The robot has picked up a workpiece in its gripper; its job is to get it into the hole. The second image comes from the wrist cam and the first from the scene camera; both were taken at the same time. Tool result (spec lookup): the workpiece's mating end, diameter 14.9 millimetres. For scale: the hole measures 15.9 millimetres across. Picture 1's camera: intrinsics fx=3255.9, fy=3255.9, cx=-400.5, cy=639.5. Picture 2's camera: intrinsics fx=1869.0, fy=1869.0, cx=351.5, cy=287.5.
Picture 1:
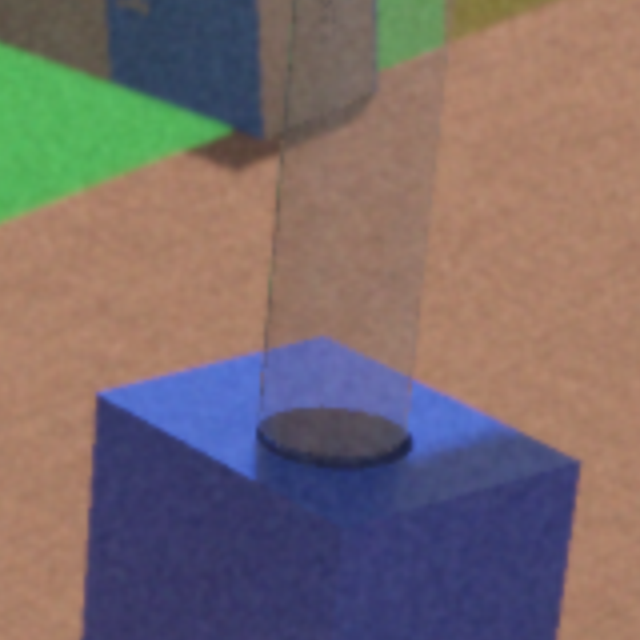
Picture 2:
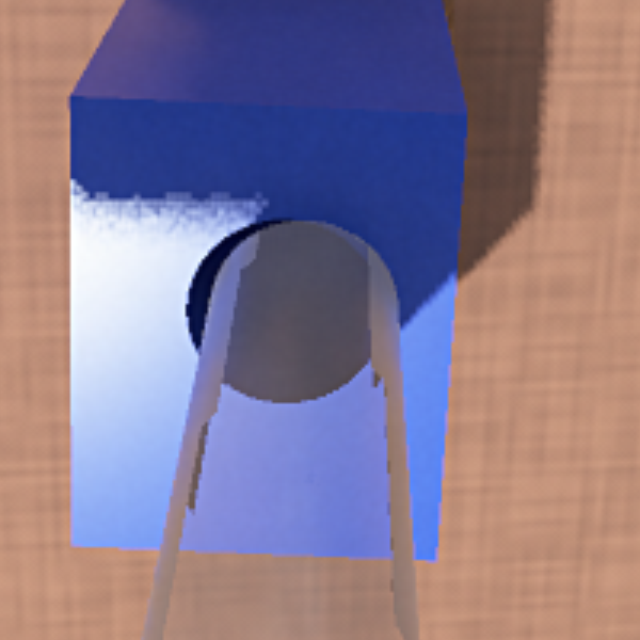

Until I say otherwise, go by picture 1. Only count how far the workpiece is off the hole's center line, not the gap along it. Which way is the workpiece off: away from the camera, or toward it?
toward
